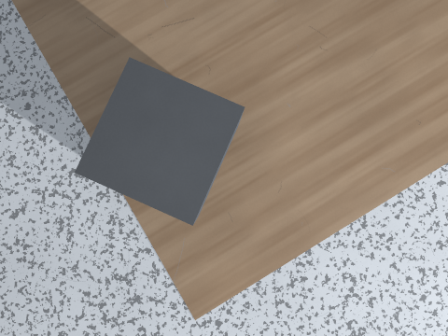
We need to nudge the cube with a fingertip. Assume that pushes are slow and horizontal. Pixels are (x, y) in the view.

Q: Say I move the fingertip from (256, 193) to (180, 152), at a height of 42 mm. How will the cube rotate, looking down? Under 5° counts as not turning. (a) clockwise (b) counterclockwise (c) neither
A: c

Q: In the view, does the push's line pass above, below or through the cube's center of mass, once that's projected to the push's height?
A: Through it
